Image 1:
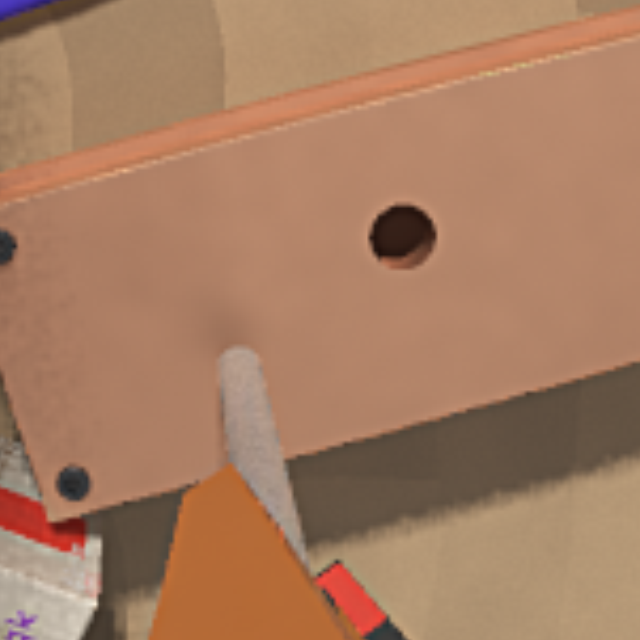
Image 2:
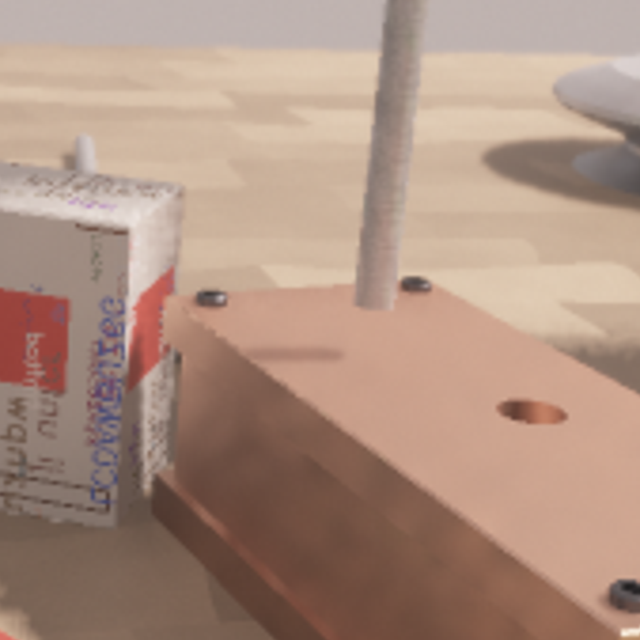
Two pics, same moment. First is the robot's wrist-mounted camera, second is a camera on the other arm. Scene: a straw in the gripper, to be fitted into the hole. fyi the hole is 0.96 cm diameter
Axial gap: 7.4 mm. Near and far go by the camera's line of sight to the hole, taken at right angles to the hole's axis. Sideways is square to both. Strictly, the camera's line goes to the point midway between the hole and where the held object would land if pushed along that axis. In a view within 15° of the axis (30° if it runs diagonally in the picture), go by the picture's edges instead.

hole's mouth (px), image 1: (403, 237)
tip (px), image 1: (238, 367)
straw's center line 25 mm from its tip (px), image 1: (249, 422)
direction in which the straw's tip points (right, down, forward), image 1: [0.00, -0.27, 0.96]
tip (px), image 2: (373, 305)
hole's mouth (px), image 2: (531, 411)
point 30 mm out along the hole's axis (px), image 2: (558, 195)
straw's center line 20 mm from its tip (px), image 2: (388, 169)
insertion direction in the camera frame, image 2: [-0.06, 0.96, 0.28]
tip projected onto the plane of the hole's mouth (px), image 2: (368, 353)
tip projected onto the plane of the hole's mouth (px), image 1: (235, 352)

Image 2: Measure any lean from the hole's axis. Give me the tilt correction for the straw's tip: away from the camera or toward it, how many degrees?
Away from the camera, 2°

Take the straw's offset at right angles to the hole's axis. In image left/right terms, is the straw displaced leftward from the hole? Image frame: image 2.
Yes

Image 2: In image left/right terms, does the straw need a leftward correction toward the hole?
No

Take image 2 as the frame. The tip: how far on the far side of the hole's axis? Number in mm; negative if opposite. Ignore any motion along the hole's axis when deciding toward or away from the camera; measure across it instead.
17.2

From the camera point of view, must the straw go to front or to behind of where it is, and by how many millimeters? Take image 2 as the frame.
To front, 17.2 mm

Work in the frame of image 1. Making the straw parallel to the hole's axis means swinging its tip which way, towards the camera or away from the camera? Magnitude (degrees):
2 deg towards

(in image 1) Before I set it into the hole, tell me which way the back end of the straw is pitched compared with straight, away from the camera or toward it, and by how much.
Toward the camera by 2°
